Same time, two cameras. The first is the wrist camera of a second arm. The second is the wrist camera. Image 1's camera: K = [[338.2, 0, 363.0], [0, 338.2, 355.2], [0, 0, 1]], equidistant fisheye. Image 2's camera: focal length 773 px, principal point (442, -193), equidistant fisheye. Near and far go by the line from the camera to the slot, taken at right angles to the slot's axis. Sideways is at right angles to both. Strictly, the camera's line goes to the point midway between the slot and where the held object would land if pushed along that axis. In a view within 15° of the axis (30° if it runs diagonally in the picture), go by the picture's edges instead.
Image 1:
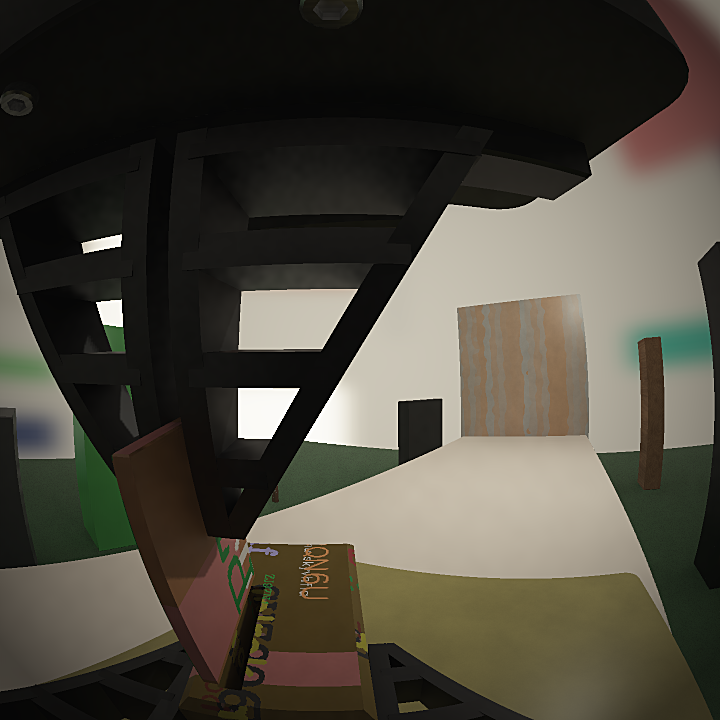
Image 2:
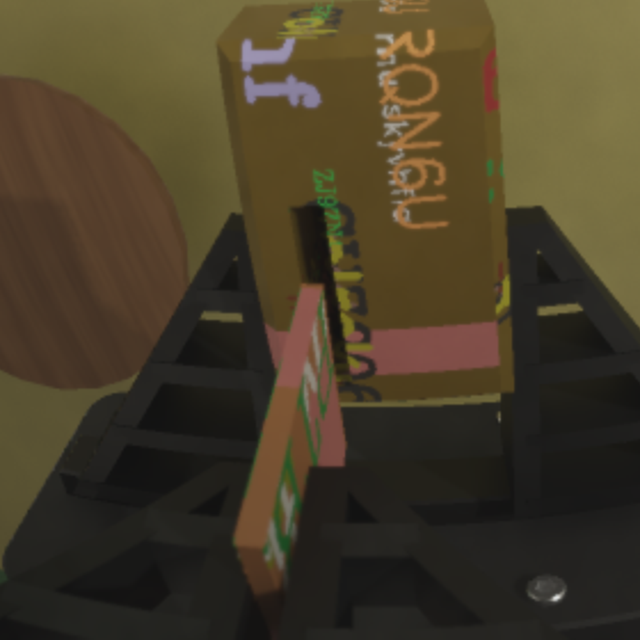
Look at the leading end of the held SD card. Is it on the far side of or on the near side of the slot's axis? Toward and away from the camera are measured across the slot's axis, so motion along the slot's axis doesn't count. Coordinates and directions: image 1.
near side

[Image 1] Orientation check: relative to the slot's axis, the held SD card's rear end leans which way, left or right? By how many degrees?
left, 2°

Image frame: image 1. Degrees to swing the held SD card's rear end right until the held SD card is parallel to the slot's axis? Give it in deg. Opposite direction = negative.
2

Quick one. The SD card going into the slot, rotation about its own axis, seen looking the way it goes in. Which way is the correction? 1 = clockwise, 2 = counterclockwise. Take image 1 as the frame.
2

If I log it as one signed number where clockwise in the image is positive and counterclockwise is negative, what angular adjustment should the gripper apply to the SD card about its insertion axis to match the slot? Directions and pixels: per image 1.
-2°

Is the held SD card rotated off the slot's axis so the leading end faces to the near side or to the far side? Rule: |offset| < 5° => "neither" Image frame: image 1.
neither
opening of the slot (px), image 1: (244, 631)
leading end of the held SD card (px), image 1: (232, 622)
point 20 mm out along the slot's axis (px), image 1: (220, 540)
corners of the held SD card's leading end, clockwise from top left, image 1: (243, 574), (255, 575), (219, 685), (203, 682)
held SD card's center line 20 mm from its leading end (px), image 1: (198, 513)
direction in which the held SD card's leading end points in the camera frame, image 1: [0.04, 1.00, 0.07]
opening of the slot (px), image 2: (322, 303)
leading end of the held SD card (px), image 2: (325, 370)
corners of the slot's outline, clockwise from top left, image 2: (288, 206), (323, 205), (353, 385), (321, 386)
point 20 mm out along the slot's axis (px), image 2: (301, 428)
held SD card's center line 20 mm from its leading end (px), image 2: (298, 514)
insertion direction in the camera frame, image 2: [-0.04, 0.01, 1.00]
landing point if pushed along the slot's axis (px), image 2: (330, 332)
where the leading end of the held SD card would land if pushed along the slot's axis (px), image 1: (241, 649)

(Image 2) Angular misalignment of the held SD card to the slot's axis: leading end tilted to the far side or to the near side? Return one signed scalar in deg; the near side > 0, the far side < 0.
2
